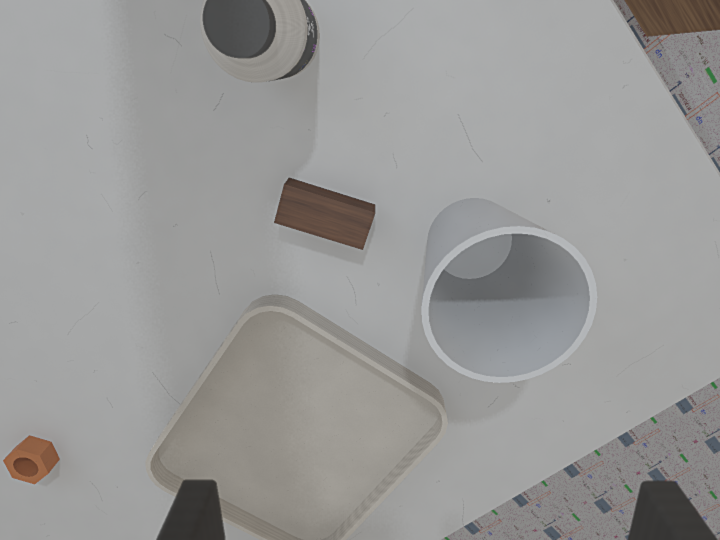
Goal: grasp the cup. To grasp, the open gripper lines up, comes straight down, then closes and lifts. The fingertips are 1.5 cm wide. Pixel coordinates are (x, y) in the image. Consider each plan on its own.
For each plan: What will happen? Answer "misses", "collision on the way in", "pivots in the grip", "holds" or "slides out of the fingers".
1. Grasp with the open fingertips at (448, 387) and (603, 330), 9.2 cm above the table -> slides out of the fingers
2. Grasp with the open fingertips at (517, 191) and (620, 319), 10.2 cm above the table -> slides out of the fingers
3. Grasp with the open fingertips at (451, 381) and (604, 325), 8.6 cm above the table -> slides out of the fingers
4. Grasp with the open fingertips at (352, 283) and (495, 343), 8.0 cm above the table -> collision on the way in
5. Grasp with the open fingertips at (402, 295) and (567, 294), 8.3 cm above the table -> collision on the way in
